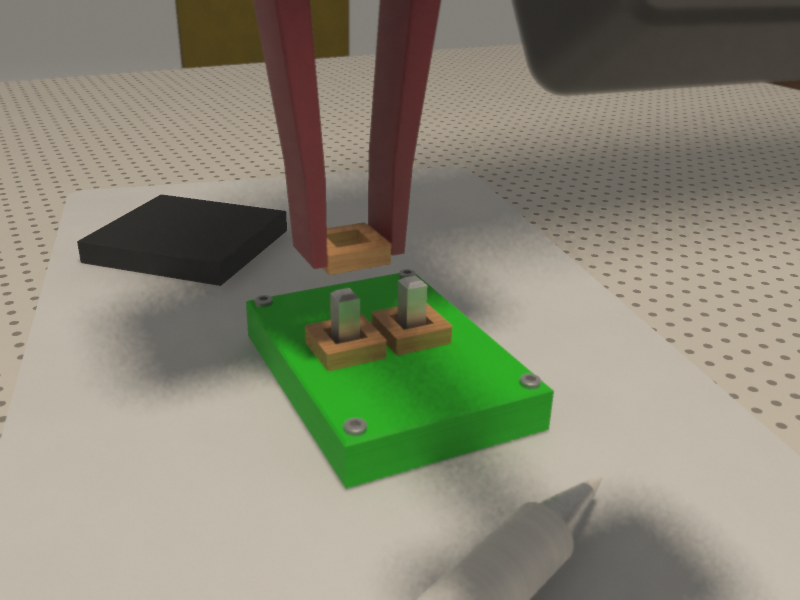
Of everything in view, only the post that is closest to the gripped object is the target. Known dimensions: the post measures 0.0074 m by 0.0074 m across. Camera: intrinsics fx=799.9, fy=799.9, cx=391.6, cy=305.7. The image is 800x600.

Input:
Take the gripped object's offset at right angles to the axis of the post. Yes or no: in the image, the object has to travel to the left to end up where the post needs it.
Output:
Yes
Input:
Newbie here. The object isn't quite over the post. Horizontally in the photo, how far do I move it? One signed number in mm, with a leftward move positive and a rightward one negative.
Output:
+1.0 mm
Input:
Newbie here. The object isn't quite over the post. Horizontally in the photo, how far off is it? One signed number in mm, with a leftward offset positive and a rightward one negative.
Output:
-1.0 mm
